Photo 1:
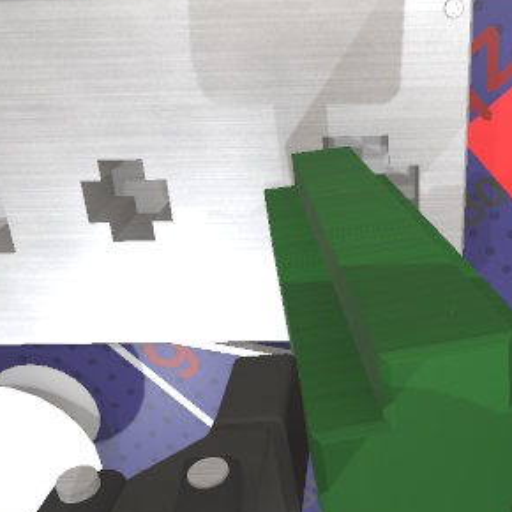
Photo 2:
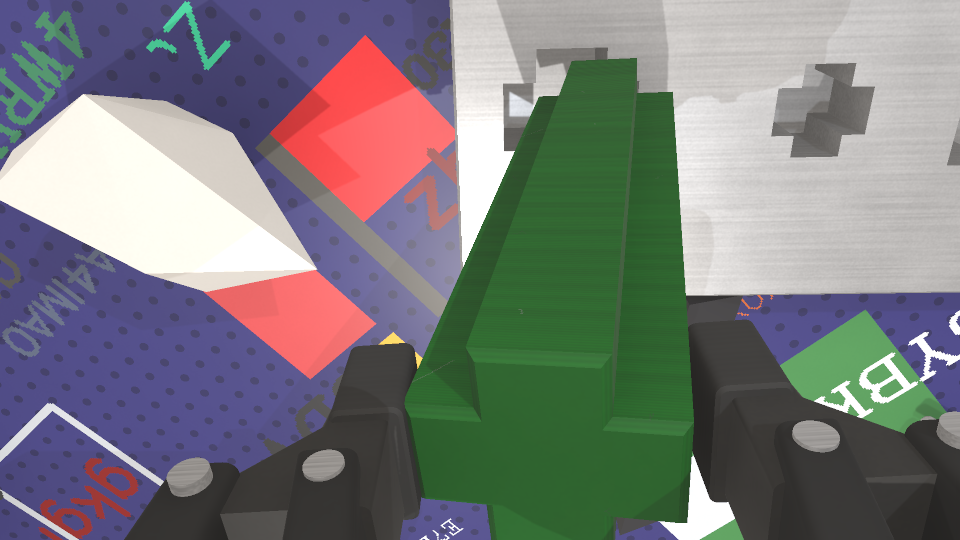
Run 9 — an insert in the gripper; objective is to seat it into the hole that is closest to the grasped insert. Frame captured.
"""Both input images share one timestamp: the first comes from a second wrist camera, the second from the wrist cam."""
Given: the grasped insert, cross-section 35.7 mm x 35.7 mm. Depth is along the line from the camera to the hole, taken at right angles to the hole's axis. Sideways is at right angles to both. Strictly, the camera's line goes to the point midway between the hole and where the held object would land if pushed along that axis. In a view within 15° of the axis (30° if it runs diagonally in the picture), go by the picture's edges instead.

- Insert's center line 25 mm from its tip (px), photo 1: (338, 232)
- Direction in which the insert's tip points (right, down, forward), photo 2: [0.20, -0.51, 0.84]
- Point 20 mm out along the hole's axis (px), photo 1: (355, 220)
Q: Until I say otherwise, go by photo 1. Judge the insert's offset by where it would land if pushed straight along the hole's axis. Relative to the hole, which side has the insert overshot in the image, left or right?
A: Left
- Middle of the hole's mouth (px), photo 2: (570, 116)
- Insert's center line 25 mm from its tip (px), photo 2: (599, 156)
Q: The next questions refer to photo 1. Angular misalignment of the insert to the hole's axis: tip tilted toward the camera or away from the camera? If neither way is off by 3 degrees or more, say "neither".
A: Away
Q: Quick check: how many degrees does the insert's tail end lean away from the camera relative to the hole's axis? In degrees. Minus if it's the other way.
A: -6.3
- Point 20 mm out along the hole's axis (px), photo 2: (577, 135)
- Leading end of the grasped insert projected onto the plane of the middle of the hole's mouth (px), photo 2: (601, 115)
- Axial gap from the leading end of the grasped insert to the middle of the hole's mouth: 8.5 mm
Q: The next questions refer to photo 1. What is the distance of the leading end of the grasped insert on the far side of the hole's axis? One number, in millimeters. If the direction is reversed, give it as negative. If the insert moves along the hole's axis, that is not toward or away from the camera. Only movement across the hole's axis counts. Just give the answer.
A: 1.6
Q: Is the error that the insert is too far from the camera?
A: Yes
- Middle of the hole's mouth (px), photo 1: (357, 197)
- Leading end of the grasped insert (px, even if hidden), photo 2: (605, 123)
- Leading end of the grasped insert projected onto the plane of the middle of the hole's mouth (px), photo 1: (328, 198)
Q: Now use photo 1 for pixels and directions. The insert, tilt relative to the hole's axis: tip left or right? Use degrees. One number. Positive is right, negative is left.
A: -10.1
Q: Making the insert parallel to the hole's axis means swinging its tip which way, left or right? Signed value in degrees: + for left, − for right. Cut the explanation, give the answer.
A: -10.1
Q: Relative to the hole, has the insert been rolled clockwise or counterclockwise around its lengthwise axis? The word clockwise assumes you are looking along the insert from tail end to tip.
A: Counterclockwise
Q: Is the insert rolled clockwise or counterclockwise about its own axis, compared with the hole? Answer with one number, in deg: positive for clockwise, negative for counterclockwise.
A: -3.7
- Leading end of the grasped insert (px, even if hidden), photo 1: (326, 208)
